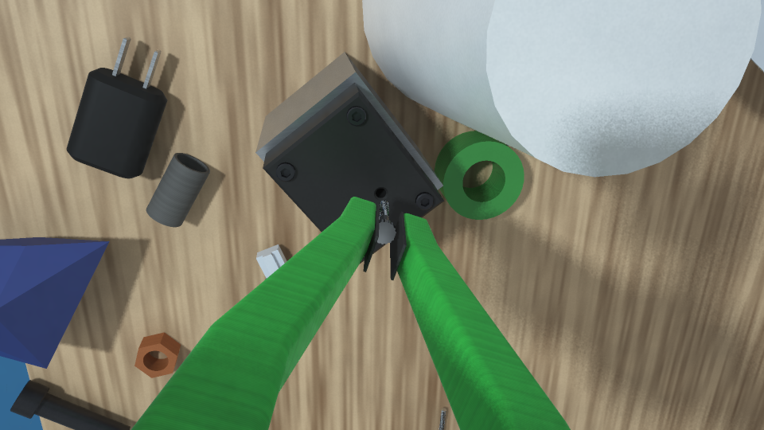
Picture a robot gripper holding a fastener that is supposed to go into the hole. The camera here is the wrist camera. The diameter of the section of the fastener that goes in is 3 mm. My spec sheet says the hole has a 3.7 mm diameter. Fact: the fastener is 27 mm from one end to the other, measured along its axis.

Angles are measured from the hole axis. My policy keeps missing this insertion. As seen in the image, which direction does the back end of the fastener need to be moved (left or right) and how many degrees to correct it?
Right, 6 degrees
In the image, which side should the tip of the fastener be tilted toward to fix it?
Left
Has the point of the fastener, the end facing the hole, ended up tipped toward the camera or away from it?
Away from it
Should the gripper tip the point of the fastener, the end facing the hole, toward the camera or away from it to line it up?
Toward the camera
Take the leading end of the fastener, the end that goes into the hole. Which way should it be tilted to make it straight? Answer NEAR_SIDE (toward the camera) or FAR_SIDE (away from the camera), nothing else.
NEAR_SIDE
